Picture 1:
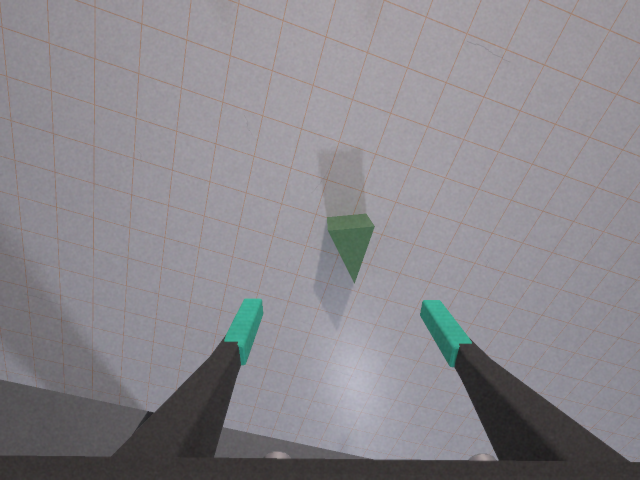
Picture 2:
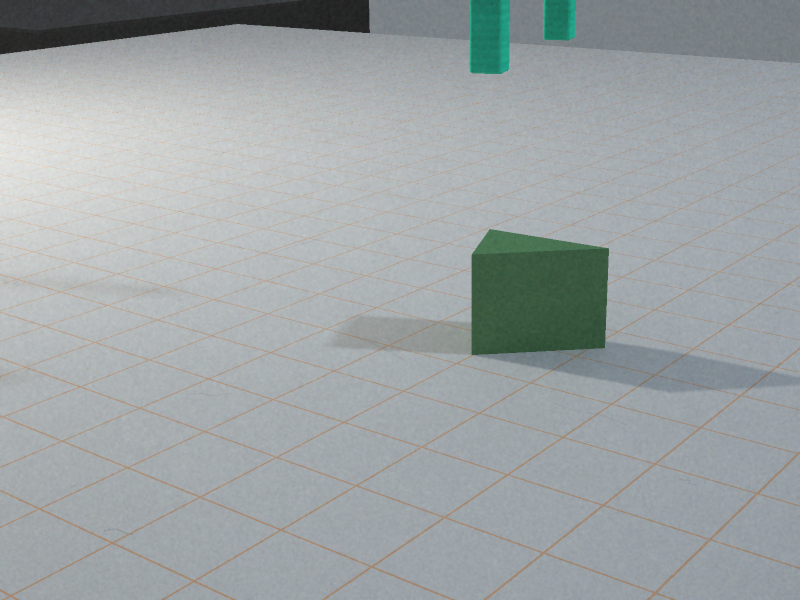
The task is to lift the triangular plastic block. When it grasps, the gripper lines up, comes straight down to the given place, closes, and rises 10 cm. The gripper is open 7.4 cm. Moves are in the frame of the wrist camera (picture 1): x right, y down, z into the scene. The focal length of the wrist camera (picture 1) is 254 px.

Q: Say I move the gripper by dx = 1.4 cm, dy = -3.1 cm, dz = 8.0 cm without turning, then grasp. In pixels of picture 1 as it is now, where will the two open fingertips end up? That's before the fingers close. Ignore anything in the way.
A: (303, 240) and (397, 241)

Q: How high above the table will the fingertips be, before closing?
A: 1.6 cm

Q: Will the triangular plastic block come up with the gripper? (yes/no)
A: yes

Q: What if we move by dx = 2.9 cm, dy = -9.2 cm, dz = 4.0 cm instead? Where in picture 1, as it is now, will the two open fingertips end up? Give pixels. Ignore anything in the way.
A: (323, 142) and (442, 143)
